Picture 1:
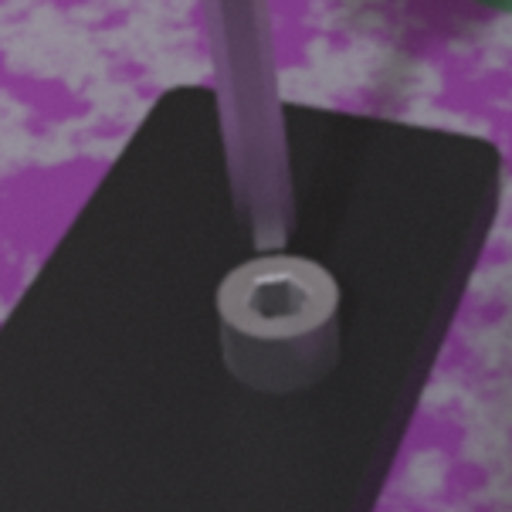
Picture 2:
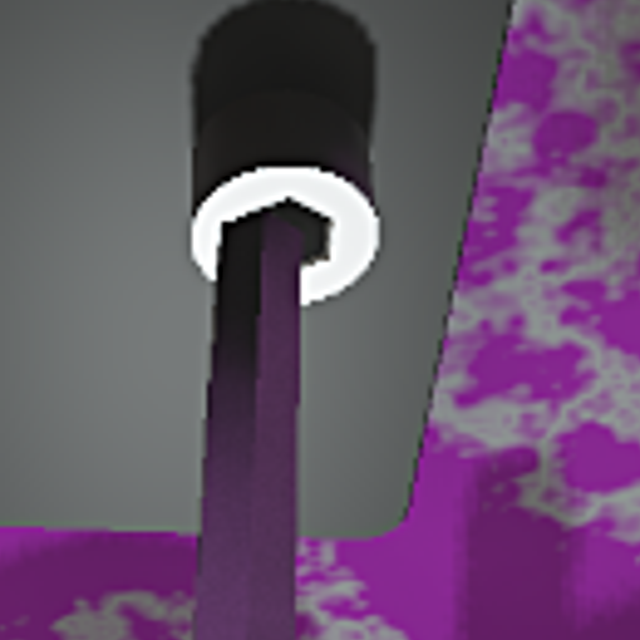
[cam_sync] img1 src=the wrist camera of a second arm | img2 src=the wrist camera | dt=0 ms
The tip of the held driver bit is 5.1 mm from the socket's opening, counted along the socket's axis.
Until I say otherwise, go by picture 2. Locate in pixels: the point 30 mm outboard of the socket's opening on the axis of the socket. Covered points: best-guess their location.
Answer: (302,561)

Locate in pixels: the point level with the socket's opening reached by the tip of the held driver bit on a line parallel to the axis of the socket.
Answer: (256,193)

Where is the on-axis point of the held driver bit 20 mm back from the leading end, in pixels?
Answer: (250,455)

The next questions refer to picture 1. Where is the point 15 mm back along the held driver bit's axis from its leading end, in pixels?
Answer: (252,126)

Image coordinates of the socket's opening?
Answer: (277,296)

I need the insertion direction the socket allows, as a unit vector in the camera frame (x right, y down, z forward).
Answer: [0.03, 0.67, 0.74]

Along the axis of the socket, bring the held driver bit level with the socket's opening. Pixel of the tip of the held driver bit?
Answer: (270,268)

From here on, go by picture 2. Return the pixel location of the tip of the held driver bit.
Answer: (258,240)

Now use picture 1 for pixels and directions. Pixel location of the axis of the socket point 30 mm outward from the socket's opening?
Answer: (261,76)

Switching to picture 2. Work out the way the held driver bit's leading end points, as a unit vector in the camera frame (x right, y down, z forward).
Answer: [0.05, -0.67, 0.74]

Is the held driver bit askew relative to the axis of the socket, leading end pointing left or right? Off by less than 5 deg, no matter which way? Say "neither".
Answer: neither

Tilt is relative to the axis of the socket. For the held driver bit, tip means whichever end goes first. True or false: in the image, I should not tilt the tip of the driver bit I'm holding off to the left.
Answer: False

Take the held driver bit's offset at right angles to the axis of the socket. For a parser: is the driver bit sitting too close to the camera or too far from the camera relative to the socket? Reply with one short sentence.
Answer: It is too close to the camera.

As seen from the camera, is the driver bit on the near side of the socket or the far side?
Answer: near

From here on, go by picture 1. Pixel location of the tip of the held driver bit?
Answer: (268,235)

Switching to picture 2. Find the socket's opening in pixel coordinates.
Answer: (284,237)

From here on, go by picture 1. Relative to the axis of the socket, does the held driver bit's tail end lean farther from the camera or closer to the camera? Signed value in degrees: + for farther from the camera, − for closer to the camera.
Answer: 1
